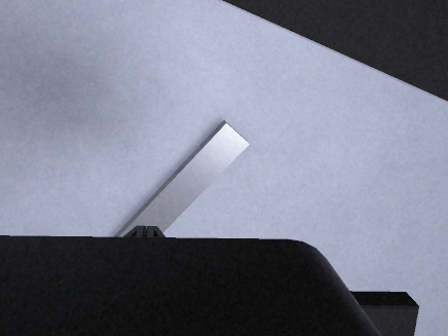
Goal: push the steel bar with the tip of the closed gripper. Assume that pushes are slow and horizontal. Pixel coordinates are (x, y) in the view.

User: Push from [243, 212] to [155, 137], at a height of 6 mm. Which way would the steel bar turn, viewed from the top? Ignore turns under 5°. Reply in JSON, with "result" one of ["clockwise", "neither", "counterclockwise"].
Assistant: {"result": "counterclockwise"}
